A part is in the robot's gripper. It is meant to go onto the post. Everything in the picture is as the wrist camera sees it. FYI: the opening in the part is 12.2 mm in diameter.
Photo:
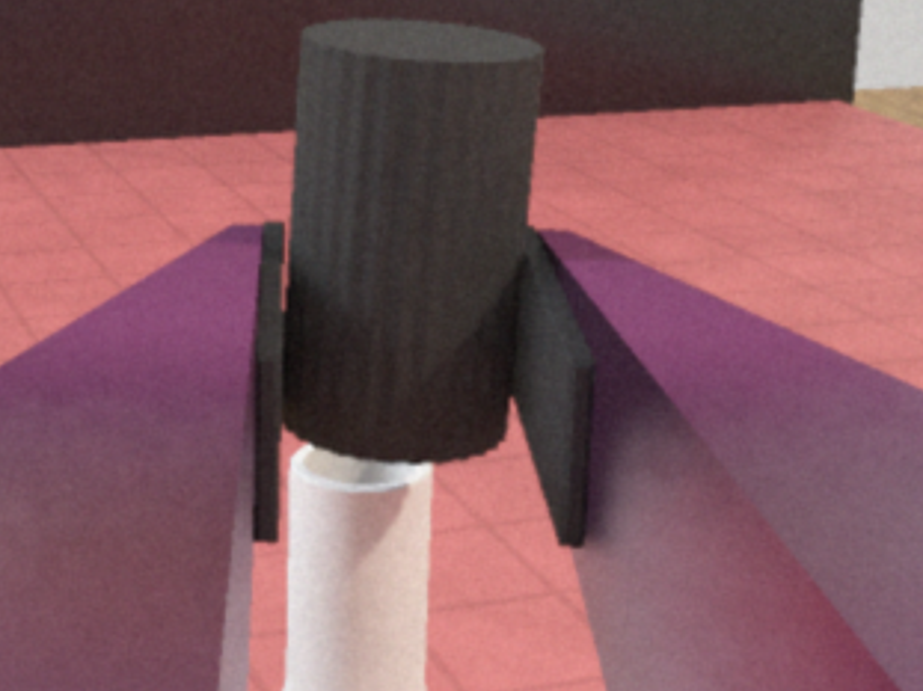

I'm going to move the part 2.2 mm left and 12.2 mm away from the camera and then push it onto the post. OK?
No. Swing the part's tail end 3° left, pivoting on its bottom. Then make that move, and guide it straight on.
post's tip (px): [361, 462]
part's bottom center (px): [392, 421]
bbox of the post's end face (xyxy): [290, 436, 431, 489]
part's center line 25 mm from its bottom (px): [420, 70]
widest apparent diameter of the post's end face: 142 px
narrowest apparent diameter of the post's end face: 53 px
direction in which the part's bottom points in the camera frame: [-0.06, 0.97, 0.25]
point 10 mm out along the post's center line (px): [364, 338]
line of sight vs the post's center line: 68°
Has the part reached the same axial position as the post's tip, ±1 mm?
no
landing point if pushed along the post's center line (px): [389, 528]
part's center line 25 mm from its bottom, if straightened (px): [403, 69]
